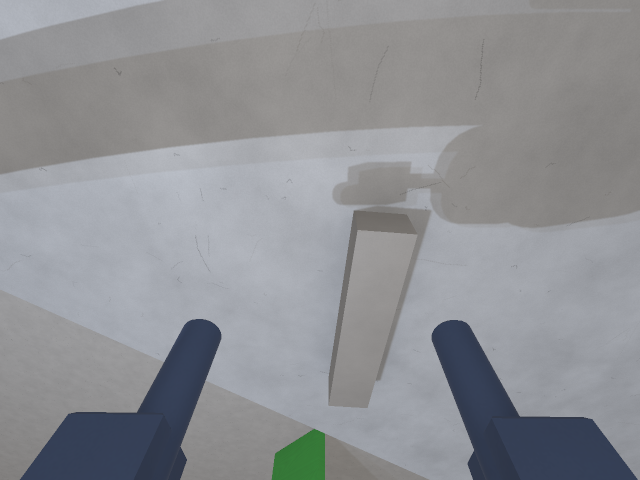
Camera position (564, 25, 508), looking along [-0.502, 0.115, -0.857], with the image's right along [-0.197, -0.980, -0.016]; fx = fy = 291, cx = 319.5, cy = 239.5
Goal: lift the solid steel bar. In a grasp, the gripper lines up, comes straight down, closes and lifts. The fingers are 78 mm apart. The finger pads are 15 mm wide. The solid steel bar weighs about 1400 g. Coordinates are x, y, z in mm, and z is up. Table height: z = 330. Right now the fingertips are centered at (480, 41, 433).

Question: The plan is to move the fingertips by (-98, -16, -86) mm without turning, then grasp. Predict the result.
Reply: It's held firmly, and lifts cleanly.

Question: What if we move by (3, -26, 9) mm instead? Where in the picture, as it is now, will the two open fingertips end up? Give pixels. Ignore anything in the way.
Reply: (284, 336) and (522, 337)

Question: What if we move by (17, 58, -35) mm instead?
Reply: (115, 264) and (279, 264)

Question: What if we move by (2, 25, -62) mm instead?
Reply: (212, 248) and (350, 248)

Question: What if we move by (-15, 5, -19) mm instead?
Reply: (236, 323) and (407, 324)
